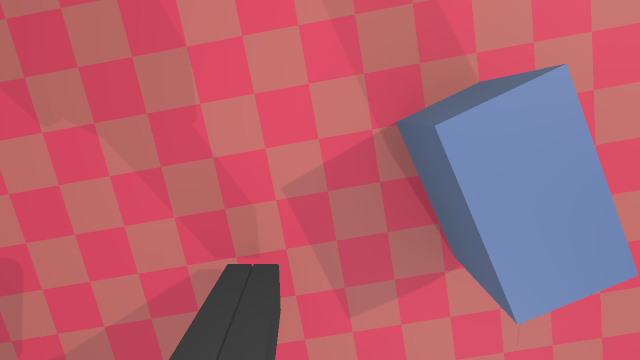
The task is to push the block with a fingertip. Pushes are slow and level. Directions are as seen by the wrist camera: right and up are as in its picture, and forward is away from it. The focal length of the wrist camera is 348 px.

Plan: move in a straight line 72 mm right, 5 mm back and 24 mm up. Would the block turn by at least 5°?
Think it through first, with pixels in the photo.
The push goes from [254, 288] to [506, 209].
In the photo, it goes mostly right.
The center of mass is at [495, 185]. Projected to the push's height, it's at [486, 181].
The push's line passes below the center of mass.
Pushing right, below the center of mass, turns it counterclockwise.
Answer: Yes.

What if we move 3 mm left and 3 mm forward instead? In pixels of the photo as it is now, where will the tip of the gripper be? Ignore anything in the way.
[244, 285]
